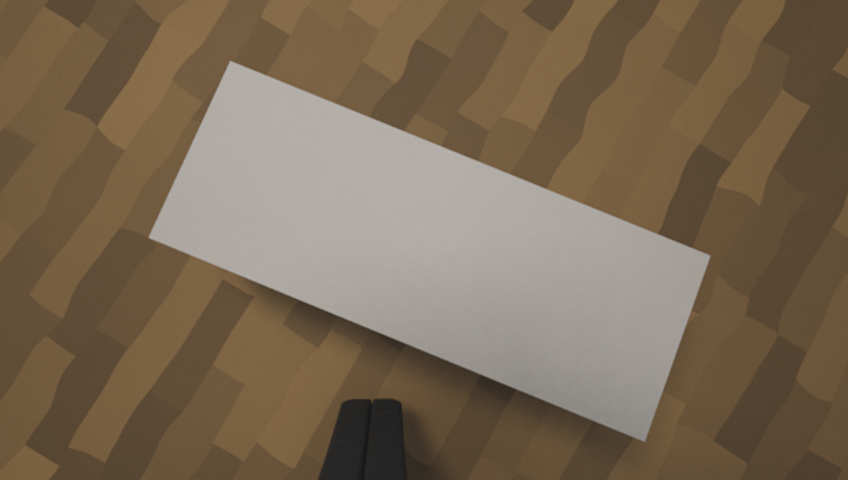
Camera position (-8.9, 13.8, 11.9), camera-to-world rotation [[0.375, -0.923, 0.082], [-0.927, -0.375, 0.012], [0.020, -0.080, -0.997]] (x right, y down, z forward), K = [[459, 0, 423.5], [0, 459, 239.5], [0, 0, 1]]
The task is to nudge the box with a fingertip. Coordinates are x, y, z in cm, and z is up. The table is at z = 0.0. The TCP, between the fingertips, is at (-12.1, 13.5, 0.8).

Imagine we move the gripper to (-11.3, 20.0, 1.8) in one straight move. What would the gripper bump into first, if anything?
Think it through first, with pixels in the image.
Path of the gripper's tip: (372, 408) to (106, 272)
Height above the table: 0.8 cm to 1.8 cm
Nothing is in the way.
Answer: Nothing

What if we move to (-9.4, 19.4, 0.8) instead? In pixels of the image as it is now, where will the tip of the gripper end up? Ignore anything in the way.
(188, 207)
